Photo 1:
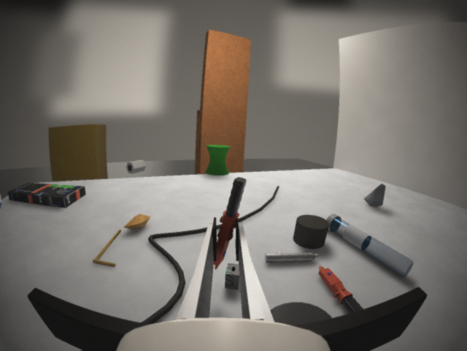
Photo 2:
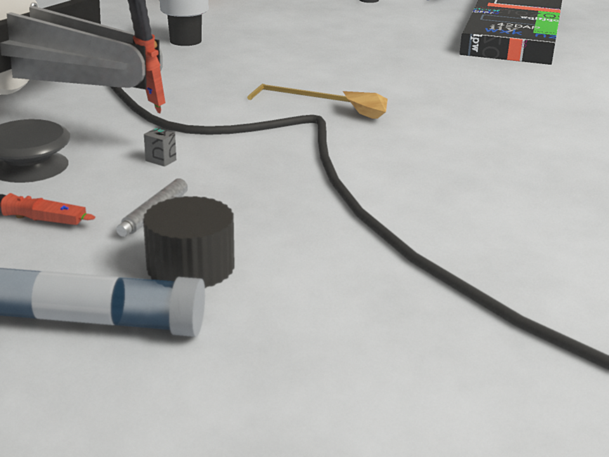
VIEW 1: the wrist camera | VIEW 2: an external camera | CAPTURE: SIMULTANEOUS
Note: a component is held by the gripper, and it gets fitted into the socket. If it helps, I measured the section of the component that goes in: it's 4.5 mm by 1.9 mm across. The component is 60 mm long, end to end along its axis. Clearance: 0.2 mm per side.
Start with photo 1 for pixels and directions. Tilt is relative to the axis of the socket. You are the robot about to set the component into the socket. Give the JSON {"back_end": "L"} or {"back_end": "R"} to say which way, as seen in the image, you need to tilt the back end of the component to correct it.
{"back_end": "L"}

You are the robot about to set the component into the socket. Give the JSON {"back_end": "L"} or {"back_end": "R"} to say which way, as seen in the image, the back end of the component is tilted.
{"back_end": "R"}

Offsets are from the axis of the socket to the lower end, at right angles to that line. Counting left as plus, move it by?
-11.5 mm

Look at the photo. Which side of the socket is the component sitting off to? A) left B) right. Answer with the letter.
A

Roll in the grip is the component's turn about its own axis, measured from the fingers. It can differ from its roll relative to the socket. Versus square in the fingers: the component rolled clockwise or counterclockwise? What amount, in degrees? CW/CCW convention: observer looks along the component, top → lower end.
Hard to tell from this view: somewhere between 46 degrees clockwise and 11 degrees clockwise. A closer look or another angle would help.

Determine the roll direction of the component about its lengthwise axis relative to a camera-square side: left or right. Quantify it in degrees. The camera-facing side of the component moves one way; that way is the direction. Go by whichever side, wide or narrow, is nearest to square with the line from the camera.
Unclear from this view: probably between 38 degrees left and 19 degrees right. A closer look or another angle would help.

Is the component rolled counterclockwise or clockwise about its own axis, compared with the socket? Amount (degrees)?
Hard to tell from this view: probably between 18 degrees clockwise and 17 degrees counterclockwise. A closer look or another angle would help.

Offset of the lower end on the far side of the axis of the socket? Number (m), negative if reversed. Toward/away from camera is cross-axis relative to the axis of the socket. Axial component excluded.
-0.0072

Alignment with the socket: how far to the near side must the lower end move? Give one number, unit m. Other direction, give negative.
-0.0072

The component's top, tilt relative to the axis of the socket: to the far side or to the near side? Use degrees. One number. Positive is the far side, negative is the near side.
-1

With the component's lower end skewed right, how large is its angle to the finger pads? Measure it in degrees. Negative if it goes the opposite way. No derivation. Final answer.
-14

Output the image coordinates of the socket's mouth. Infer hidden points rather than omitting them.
[233, 269]

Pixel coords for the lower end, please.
[216, 268]

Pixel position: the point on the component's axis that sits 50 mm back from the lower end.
[235, 197]

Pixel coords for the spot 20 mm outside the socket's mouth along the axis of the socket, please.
[235, 244]

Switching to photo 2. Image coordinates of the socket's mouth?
[159, 133]

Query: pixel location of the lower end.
[158, 112]

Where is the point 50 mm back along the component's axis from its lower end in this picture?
[139, 17]

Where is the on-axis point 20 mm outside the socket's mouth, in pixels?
[157, 94]

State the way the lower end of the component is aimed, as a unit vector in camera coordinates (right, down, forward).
[0.07, 0.78, 0.62]

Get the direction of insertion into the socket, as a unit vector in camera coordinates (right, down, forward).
[-0.02, 0.88, 0.48]

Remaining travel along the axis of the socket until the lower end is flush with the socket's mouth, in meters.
0.0054 m

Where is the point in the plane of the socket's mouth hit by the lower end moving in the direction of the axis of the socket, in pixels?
[159, 123]

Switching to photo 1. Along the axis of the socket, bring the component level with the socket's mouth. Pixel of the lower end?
[215, 274]

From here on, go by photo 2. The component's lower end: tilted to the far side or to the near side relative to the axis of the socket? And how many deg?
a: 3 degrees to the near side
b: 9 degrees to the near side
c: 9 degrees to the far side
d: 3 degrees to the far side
c

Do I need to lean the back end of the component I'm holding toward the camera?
No.
